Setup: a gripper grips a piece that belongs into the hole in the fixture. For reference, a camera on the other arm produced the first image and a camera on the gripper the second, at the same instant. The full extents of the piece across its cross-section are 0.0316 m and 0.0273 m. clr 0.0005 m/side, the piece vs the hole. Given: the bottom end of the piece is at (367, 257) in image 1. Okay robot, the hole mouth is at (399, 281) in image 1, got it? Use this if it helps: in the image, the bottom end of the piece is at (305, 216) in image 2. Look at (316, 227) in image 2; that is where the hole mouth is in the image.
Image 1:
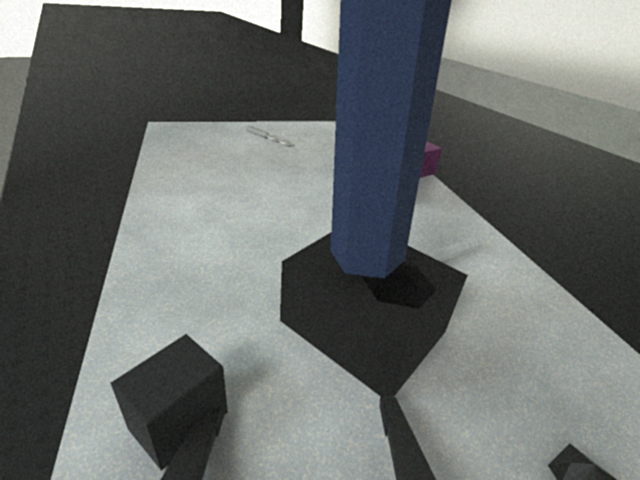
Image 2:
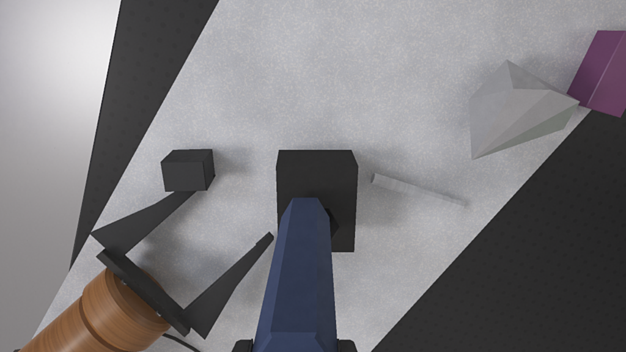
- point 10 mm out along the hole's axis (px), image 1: (403, 263)
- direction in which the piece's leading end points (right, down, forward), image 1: [-0.02, 0.82, 0.57]
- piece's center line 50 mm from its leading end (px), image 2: (302, 253)
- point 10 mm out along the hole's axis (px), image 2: (316, 234)
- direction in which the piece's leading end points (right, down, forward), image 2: [0.01, -0.30, 0.95]
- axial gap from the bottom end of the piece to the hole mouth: 9.7 mm
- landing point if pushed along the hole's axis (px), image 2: (305, 210)
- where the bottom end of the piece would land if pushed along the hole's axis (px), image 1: (363, 274)
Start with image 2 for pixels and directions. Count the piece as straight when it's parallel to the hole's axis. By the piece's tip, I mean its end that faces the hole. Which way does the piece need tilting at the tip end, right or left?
Left
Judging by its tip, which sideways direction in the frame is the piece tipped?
Right
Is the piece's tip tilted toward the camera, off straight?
No.
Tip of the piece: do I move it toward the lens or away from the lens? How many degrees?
Toward the lens, 3.1°
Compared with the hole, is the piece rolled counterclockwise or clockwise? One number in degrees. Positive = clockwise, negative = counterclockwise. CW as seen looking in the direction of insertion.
-0.3
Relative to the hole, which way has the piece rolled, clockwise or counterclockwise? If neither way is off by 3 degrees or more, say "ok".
ok
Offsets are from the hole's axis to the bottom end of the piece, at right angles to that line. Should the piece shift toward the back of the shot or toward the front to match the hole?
Toward the back
